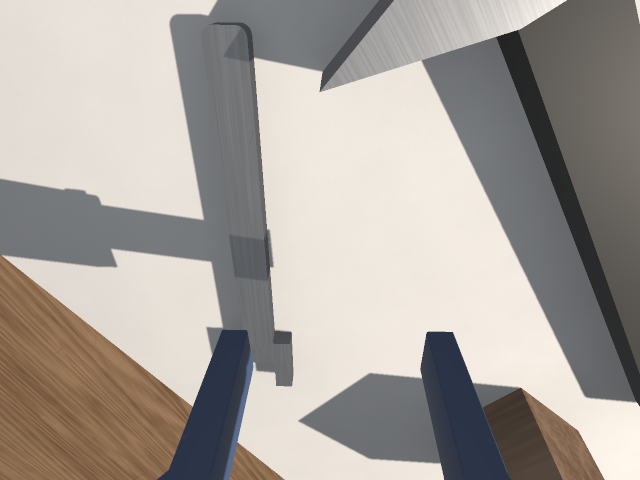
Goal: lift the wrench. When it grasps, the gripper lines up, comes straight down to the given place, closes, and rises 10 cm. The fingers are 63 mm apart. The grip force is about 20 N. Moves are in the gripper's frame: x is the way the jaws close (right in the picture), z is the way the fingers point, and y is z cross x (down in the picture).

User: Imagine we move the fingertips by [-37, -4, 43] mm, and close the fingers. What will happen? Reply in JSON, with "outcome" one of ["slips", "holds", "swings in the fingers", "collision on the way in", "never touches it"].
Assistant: {"outcome": "holds"}
